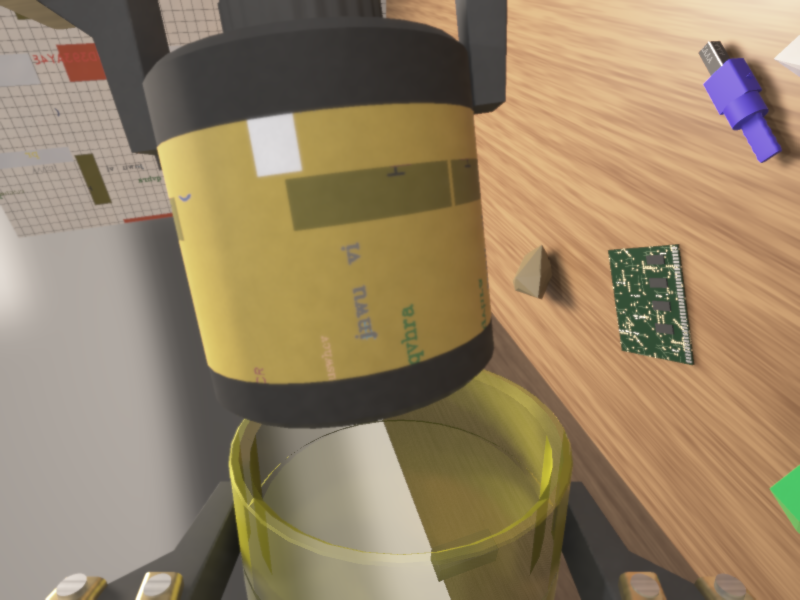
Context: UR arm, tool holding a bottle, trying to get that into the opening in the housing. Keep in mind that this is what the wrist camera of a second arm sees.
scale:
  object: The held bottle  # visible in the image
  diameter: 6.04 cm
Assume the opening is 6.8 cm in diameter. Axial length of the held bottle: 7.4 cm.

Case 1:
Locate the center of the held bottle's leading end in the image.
[358, 364]

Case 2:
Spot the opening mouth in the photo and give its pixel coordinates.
[401, 426]

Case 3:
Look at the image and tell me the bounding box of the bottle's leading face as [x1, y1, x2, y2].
[227, 325, 485, 428]

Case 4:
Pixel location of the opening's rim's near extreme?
[411, 544]

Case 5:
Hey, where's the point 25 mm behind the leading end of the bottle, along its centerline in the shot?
[340, 254]

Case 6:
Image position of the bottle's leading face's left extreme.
[233, 381]

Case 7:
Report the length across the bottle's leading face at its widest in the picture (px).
261 px

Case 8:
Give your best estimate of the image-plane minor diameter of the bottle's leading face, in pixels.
94 px

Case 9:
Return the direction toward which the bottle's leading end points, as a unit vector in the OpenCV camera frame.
[0.13, 0.97, 0.23]

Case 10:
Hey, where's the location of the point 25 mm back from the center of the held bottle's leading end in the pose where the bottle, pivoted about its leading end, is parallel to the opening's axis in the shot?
[354, 255]

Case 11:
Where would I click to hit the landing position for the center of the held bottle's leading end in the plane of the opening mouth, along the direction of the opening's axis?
[360, 424]

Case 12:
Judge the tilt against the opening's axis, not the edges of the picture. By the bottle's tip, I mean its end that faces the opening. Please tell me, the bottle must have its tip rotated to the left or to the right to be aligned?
To the left.

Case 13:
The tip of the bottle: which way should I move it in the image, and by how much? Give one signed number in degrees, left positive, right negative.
7°

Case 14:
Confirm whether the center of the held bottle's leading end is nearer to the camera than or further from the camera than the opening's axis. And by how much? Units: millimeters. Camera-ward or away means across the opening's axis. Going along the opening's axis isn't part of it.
Further, 1.3 mm

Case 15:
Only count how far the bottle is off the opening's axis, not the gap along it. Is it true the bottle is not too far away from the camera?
No

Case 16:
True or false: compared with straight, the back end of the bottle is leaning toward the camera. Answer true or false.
false

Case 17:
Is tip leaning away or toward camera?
toward
